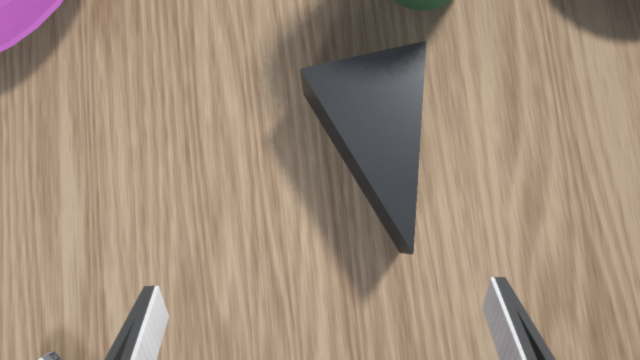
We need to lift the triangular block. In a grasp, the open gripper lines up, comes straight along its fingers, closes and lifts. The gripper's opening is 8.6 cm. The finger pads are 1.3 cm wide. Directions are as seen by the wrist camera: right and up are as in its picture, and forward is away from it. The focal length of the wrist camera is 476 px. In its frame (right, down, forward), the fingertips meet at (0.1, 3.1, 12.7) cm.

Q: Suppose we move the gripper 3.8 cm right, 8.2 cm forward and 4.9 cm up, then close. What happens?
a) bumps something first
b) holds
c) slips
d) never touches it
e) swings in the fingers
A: c
